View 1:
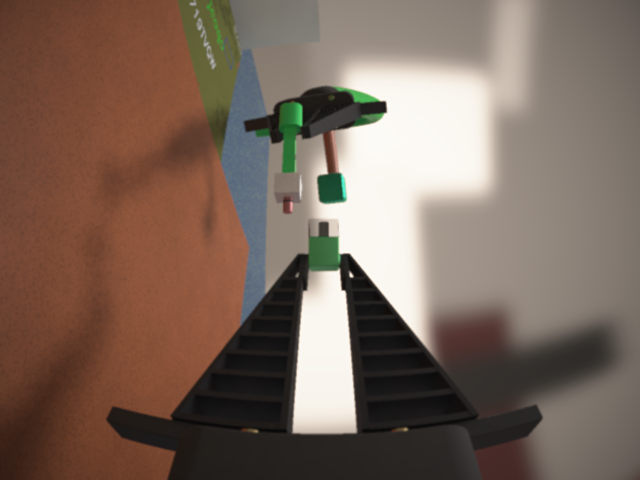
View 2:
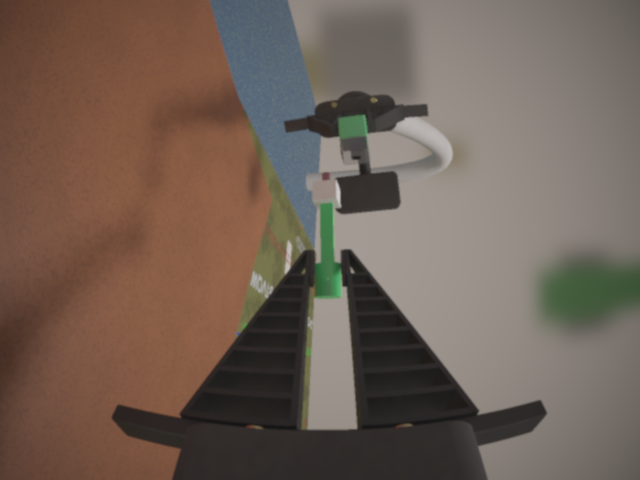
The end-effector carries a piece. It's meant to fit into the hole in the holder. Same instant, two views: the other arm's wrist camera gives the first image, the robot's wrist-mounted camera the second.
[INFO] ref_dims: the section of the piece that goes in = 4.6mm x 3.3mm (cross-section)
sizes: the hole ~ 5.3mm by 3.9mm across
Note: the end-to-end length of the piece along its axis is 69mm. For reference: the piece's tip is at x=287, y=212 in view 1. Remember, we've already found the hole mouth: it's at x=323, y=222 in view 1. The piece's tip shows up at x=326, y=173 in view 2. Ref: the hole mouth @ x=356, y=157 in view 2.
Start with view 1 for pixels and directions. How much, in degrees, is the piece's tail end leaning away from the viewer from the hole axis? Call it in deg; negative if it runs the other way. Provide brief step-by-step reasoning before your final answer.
Tip at x=287, y=212
50 mm back along its center line: x=290, y=131
If it were straight, that would be at x=291, y=129
The difference has a component of 1.9 px away from the viewer
At about 1.04 px/mm, that's 1.9 / 1.04 = 1.8 mm
Its tail end leans asin(1.8 / 50) = 2° that way, so its tip points toward the viewer
Answer: 2
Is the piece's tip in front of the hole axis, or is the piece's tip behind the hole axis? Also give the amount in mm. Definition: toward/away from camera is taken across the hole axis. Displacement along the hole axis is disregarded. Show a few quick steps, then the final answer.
Tip at x=287, y=212, hole at x=323, y=222
Gap along the axis ≈ 2.6 mm
Pushed straight in, it lands at x=287, y=217
Its miss has a component of 4.9 px toward the viewer
Scale that way ≈ 0.68 px/mm
Offset = 4.9 / 0.68 = 7.2 mm
Answer: 7.2 mm in front
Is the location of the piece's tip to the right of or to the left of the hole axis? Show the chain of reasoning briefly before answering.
Tip at x=287, y=212, hole at x=323, y=222
Gap along the axis ≈ 2.6 mm
Pushed straight in, it lands at x=287, y=217
Its miss has a component of 36.6 px to the left
Scale that way ≈ 2.0 px/mm
Offset = 36.6 / 2.0 = 18.3 mm
Answer: left
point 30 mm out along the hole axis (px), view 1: x=323, y=171
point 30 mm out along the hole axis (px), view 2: x=360, y=209
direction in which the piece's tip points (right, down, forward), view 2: [-0.01, -0.94, 0.33]
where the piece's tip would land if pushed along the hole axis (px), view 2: x=326, y=169
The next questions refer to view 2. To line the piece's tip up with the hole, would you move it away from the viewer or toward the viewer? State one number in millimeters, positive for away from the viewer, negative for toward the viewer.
-10.2
